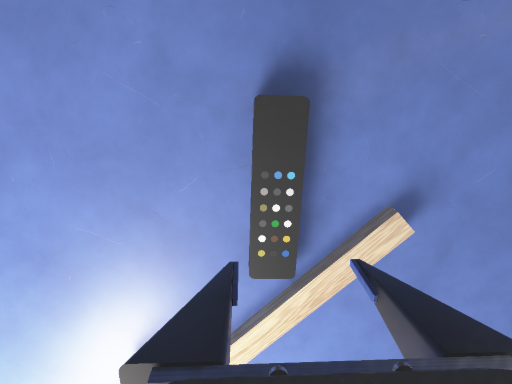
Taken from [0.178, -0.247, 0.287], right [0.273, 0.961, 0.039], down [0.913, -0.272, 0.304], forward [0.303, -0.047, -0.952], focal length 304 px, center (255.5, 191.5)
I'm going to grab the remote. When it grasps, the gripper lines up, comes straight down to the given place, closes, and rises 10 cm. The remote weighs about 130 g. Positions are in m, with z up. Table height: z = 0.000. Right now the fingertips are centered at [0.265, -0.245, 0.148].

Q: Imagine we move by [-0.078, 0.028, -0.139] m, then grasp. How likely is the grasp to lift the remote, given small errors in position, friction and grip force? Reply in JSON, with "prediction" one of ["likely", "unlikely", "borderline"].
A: {"prediction": "borderline"}

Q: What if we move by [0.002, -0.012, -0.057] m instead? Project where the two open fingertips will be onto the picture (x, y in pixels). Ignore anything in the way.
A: [223, 228] and [306, 227]

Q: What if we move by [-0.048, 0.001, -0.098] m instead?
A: [224, 144] and [298, 144]

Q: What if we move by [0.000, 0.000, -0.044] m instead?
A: [239, 228] and [327, 227]

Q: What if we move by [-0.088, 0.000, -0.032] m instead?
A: [191, 92] and [300, 92]
